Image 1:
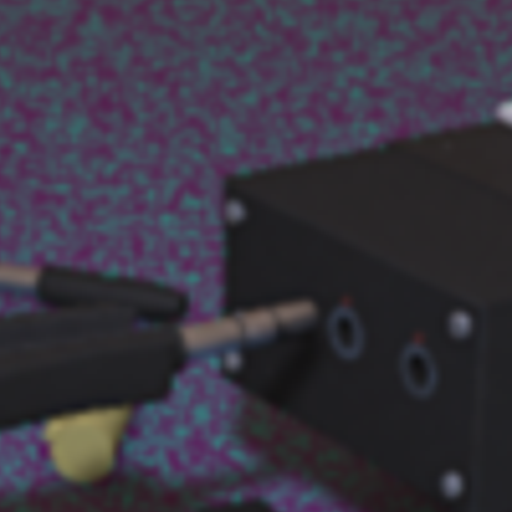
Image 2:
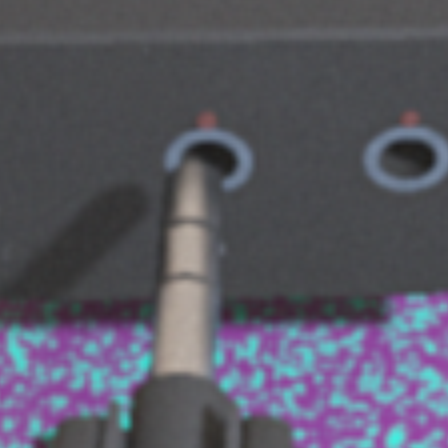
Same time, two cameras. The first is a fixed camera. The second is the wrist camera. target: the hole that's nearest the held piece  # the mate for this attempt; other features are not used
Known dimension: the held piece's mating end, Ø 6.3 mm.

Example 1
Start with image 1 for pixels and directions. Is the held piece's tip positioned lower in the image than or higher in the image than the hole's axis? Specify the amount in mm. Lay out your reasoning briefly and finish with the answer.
Tip at (312, 316), hole at (345, 332)
Gap along the axis ≈ 6.9 mm
Pushed straight in, it lands at (342, 309)
Its miss has a component of 23.8 px toward the top of the picture
Scale that way ≈ 5.48 px/mm
Offset = 23.8 / 5.48 = 4.3 mm
Final answer: higher, 4.3 mm
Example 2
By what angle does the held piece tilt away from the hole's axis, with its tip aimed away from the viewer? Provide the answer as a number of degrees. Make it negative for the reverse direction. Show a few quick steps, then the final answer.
If it were straight, the held piece would be seen about 57° from end-on
It's seen about 57° from end-on
Its back end leans 57 - 57 = 0°
Final answer: 0
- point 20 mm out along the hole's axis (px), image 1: (255, 353)
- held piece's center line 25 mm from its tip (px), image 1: (197, 342)
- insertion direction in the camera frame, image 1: [0.81, -0.24, 0.54]
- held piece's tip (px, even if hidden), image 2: (194, 177)
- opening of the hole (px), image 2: (209, 161)
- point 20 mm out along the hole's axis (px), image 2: (201, 297)
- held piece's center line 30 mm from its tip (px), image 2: (180, 404)
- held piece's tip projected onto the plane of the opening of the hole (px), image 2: (197, 133)
